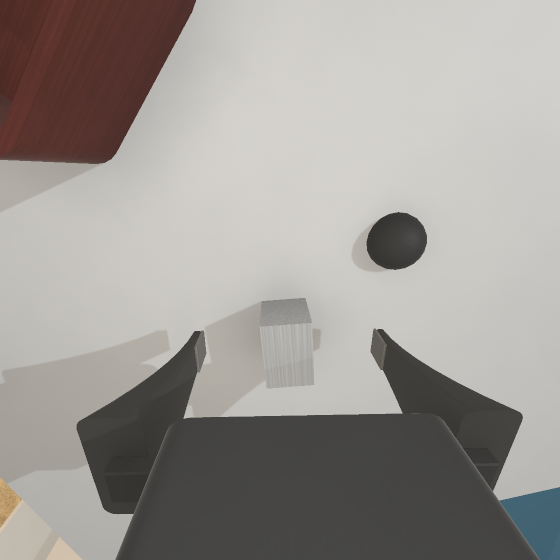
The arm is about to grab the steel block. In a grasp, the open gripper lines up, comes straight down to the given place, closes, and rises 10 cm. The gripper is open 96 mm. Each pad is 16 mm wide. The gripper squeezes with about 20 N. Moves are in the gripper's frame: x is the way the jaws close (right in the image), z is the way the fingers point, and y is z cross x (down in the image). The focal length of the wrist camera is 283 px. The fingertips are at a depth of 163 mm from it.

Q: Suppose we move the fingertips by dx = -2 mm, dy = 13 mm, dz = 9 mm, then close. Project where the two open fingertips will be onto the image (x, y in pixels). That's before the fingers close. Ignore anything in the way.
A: [207, 351] and [361, 349]

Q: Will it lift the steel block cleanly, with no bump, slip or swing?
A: Yes.
